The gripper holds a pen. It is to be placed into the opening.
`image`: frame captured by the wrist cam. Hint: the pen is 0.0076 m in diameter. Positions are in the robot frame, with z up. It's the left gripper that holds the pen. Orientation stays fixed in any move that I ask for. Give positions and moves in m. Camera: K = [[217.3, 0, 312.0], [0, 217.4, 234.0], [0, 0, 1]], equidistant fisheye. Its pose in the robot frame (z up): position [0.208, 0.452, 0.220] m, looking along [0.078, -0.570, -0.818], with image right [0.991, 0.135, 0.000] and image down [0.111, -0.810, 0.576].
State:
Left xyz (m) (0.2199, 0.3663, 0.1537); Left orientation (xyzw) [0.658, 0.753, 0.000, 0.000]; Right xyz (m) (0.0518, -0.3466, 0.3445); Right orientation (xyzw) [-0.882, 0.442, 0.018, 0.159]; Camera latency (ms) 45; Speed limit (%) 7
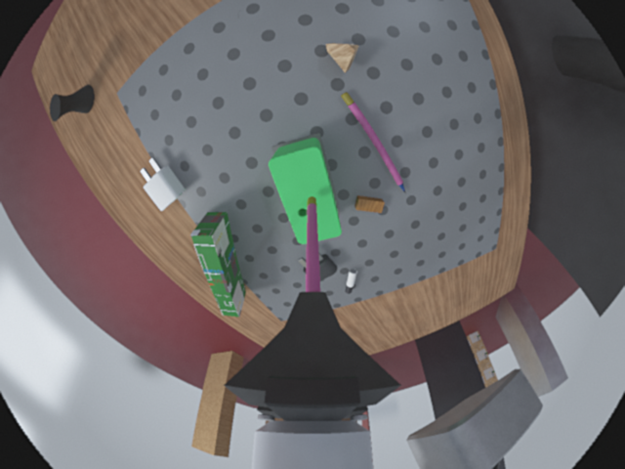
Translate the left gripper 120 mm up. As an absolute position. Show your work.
Now at (0.2199, 0.3663, 0.1537)
Move by (0.0000, 0.0000, 0.1200)
x: 0.2199 + 0.0000 = 0.2199
y: 0.3663 + 0.0000 = 0.3663
z: 0.1537 + 0.1200 = 0.2737
=> (0.2199, 0.3663, 0.2737)

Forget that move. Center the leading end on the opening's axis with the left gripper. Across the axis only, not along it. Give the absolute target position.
(0.2141, 0.3493, 0.1537)

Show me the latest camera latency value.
45 ms
